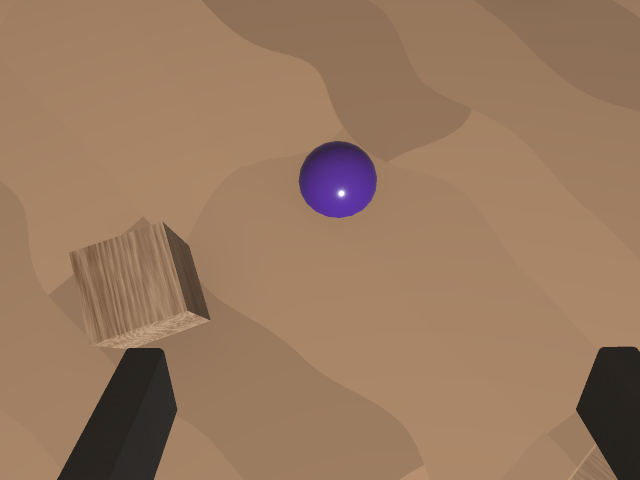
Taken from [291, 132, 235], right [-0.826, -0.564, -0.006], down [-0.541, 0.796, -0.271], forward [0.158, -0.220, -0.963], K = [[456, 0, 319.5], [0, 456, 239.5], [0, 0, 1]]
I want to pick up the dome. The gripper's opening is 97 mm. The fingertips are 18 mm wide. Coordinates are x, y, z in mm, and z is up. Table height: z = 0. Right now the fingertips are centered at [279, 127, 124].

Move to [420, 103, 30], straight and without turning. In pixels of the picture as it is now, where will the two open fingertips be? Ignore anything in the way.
[40, 163] and [237, 163]

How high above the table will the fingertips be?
30 mm

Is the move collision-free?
Yes.
